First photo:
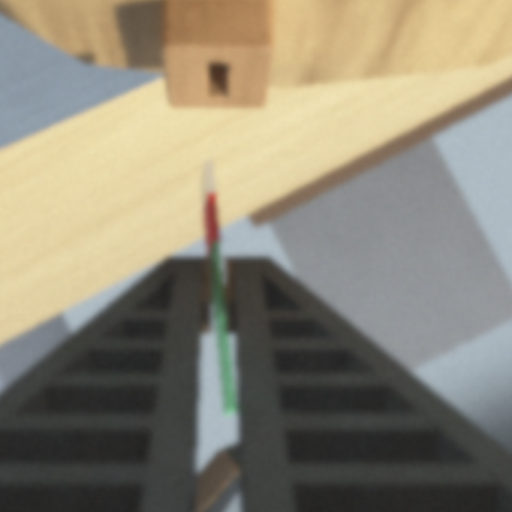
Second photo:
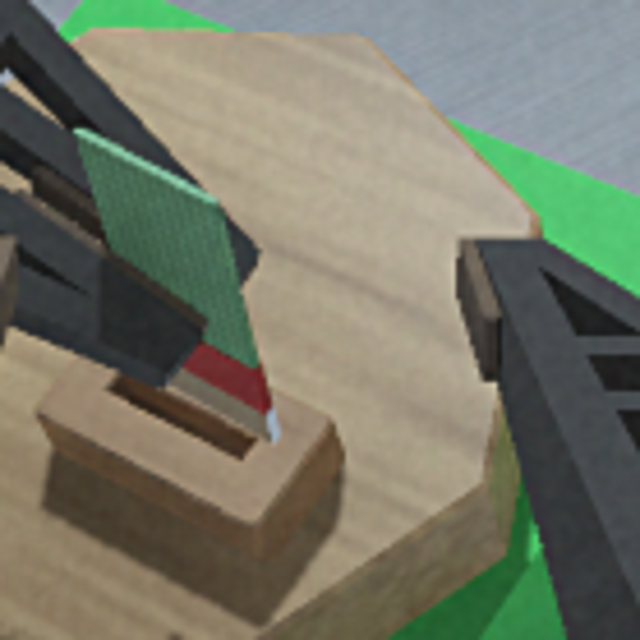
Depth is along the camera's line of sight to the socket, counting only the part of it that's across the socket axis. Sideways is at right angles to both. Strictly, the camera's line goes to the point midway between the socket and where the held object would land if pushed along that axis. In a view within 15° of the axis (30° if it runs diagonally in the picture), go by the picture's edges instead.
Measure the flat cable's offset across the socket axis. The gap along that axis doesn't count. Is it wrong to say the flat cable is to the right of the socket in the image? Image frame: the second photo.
No

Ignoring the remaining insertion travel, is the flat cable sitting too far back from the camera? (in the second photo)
No.

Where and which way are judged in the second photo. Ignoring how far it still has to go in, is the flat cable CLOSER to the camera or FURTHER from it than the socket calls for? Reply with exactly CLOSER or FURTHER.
CLOSER

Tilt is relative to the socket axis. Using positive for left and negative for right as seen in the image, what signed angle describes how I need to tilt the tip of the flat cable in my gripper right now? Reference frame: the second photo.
-5°

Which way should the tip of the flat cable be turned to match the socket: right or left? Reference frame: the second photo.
Right

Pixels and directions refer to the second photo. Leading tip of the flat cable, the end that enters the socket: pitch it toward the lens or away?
Away

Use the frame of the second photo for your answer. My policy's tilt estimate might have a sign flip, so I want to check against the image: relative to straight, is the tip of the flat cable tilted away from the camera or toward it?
The tip is tilted toward the camera.
